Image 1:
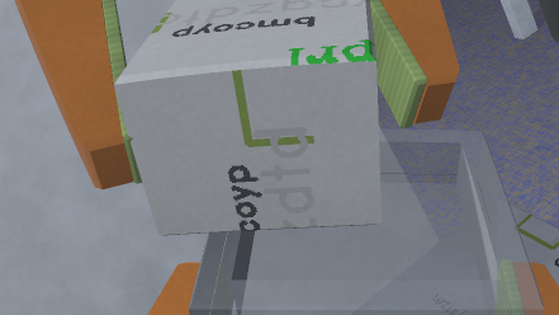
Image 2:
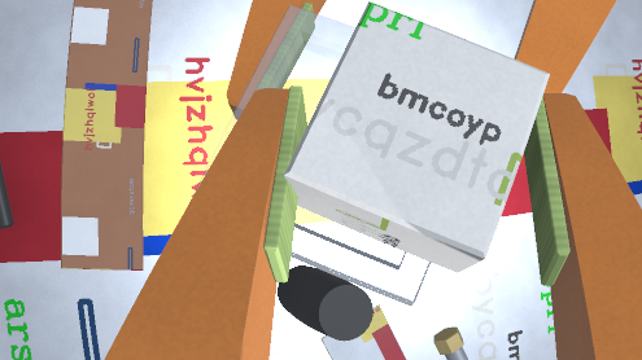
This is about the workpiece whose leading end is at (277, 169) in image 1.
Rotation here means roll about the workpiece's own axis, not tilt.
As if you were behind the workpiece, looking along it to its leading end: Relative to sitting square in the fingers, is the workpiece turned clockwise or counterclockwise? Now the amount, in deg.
clockwise, 21°

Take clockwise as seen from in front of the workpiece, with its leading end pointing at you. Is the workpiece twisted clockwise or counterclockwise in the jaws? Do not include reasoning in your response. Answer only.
counterclockwise

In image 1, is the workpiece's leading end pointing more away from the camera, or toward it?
away

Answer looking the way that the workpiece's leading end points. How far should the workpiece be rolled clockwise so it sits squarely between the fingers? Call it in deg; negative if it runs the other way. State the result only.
-21

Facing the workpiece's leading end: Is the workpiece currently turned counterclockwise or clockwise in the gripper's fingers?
counterclockwise
